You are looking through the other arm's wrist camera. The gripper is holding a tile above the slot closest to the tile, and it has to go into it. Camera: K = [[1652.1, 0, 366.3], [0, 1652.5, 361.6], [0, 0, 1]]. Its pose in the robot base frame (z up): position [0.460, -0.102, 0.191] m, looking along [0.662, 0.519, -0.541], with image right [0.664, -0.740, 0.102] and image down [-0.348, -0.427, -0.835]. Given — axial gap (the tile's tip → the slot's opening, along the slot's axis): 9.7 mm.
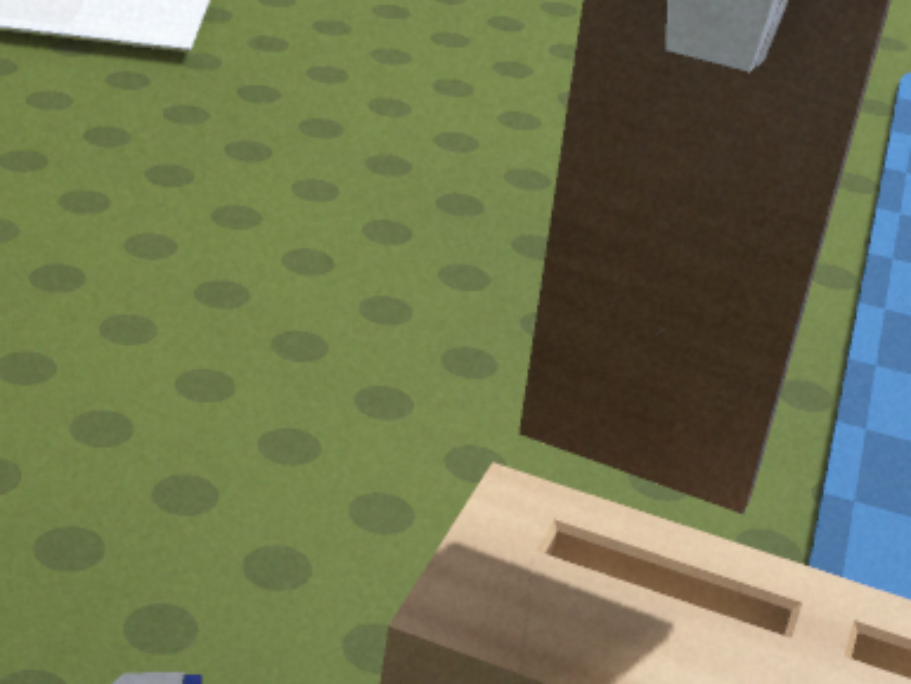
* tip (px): x=633, y=466
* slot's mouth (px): x=668, y=576
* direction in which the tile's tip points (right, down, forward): [-0.05, 0.76, 0.65]
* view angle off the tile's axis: 47.4°
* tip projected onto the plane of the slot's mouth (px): x=611, y=555
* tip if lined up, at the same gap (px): x=692, y=486
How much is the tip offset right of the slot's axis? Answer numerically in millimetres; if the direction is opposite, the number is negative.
-5
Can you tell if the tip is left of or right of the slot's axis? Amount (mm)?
left, 5 mm
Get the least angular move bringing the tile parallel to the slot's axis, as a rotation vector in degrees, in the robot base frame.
[-3, 8, 0]
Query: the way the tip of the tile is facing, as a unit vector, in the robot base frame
[0.13, 0.05, -0.99]
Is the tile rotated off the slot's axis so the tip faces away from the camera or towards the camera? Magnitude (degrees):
away, 7.9°
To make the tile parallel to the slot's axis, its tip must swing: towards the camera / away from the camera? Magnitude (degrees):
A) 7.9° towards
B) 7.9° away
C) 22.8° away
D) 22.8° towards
A
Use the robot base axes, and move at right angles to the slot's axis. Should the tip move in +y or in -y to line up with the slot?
-y
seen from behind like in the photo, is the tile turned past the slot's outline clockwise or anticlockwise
clockwise
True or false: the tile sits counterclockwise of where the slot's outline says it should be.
False.
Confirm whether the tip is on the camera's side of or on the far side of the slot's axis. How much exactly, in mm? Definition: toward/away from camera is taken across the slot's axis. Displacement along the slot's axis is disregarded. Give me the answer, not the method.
far side, 1 mm
